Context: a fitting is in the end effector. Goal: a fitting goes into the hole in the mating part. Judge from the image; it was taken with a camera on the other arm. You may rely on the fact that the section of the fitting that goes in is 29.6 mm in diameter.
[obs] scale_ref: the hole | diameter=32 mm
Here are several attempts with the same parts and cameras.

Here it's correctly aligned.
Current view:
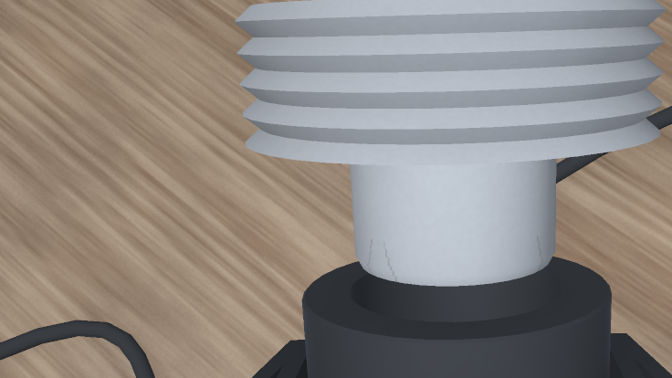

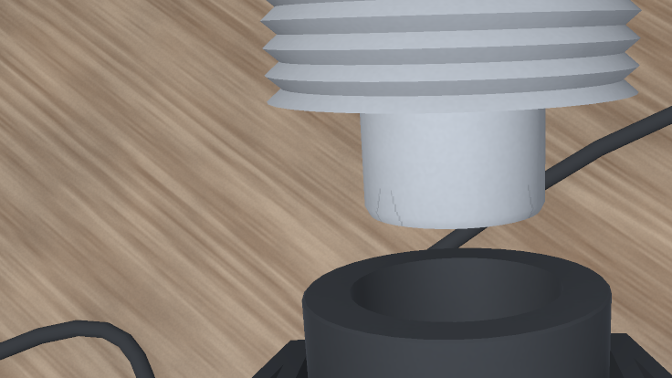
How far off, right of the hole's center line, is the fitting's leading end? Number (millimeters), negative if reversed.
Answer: 0.1
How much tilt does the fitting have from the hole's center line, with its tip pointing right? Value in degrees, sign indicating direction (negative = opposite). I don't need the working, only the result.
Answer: 0
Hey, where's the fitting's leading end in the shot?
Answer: (455, 209)
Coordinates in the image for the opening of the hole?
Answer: (456, 286)

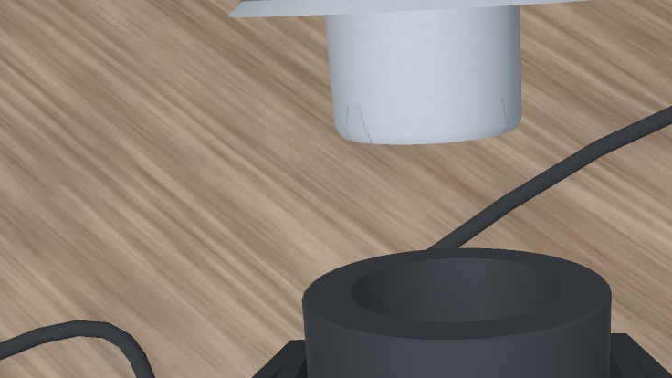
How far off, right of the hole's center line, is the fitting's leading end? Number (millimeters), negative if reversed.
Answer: -3.5
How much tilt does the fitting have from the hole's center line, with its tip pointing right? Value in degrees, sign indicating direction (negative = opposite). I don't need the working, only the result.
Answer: 1
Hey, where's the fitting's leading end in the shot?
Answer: (428, 128)
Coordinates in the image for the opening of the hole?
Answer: (456, 286)

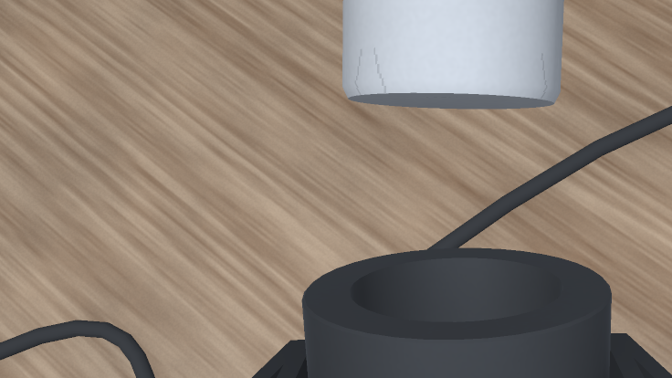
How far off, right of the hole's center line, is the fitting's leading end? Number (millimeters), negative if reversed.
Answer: -0.1
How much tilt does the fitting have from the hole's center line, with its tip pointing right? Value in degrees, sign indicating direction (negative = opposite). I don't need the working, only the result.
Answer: -3
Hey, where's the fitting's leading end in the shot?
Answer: (451, 101)
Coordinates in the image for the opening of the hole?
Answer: (456, 286)

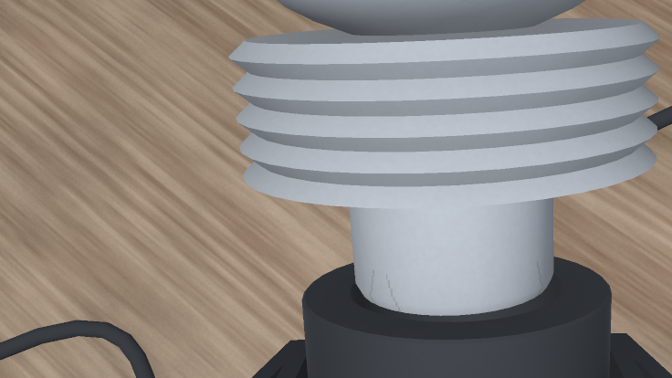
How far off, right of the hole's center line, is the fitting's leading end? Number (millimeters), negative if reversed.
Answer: -0.2
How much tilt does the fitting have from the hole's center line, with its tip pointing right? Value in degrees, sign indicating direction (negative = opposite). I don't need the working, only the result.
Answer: 1
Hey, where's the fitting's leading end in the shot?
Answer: (454, 281)
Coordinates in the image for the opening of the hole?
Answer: (456, 286)

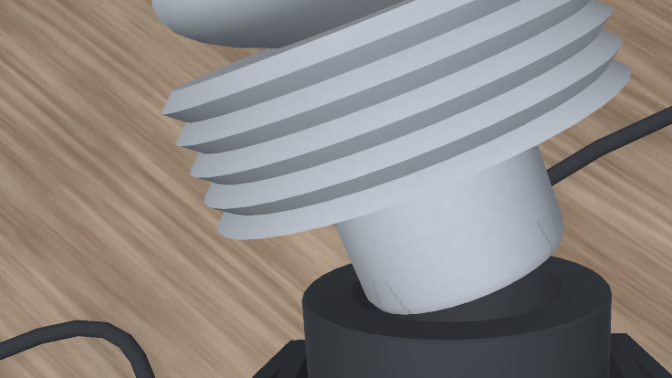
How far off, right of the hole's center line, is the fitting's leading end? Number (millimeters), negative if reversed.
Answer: 1.6
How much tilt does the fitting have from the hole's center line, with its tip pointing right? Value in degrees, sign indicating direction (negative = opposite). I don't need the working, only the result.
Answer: 19
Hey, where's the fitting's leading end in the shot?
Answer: (466, 264)
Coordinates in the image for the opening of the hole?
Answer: (456, 286)

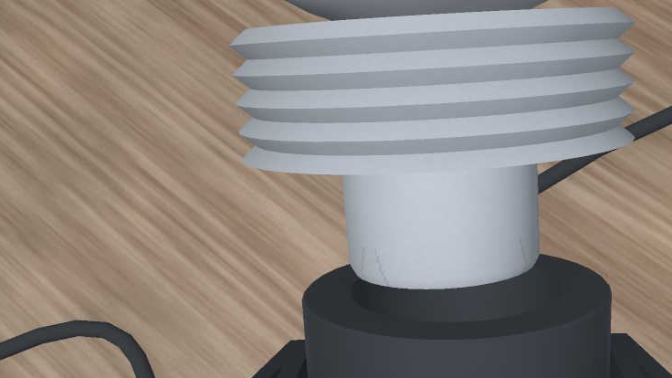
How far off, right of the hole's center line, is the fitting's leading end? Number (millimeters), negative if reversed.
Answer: -1.6
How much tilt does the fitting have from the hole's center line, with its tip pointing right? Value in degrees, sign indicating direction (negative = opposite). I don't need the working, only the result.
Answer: 2
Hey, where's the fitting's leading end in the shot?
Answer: (445, 263)
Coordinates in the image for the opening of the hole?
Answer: (456, 286)

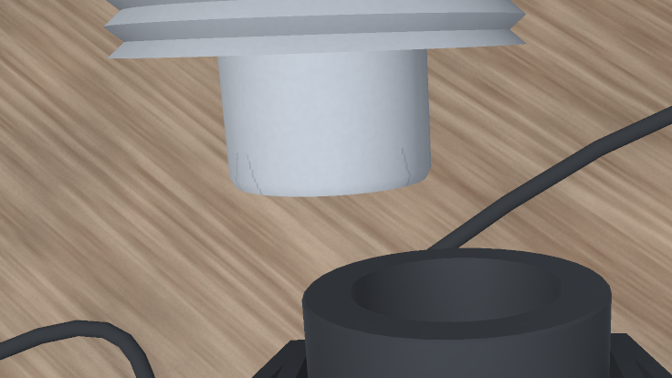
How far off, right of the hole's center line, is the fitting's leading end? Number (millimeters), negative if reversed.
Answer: -17.8
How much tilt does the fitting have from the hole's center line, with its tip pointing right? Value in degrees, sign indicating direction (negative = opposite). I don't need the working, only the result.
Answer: 0
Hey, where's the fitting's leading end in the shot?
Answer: (332, 179)
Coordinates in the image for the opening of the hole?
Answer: (456, 286)
